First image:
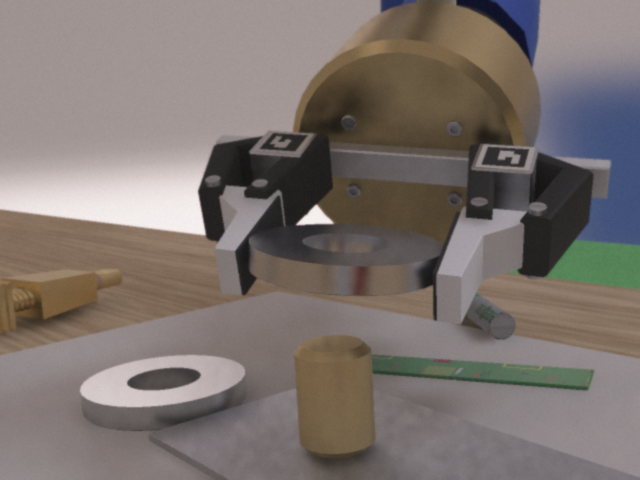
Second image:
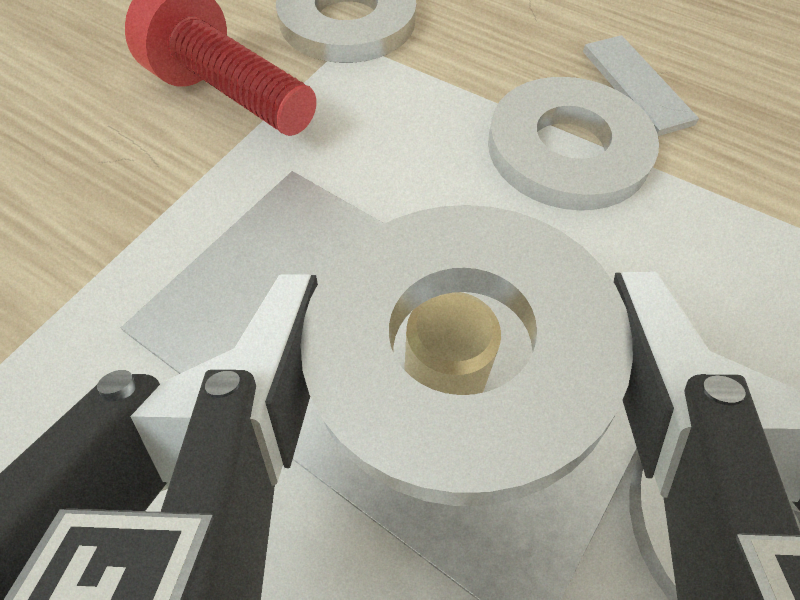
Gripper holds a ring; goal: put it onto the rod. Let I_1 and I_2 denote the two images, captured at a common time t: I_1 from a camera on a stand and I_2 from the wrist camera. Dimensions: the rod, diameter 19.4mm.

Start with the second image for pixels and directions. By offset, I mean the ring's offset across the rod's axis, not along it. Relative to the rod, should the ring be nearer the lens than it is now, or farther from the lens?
Farther
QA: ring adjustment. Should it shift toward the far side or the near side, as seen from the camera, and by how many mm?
Far side, 13.0 mm
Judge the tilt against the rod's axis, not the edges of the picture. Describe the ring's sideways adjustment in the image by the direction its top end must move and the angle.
Right, 6.3°
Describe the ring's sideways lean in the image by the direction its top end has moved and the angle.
Left, 6.3°
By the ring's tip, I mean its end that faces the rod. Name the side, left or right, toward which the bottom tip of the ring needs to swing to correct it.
left
